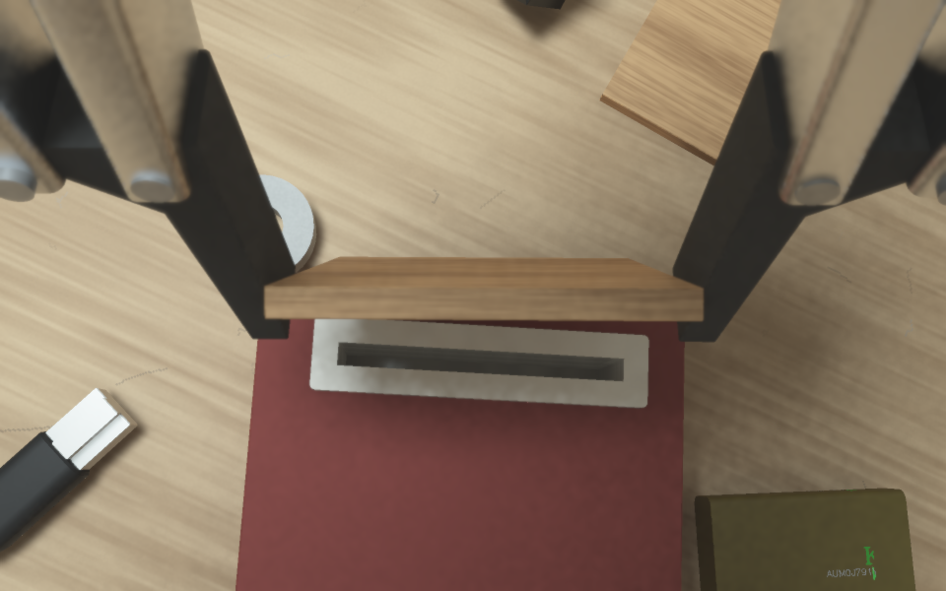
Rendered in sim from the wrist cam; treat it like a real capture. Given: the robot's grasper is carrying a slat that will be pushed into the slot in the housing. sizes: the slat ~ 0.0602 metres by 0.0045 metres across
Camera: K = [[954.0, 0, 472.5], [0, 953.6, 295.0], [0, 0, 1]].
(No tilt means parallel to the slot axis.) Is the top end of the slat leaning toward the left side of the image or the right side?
Left side
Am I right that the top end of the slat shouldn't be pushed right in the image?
No
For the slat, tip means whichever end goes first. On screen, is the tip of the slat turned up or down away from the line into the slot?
up
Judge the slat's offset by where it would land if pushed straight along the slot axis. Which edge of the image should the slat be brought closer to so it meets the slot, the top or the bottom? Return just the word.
bottom
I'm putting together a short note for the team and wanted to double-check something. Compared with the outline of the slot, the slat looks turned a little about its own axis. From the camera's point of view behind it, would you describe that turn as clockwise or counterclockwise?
Counterclockwise
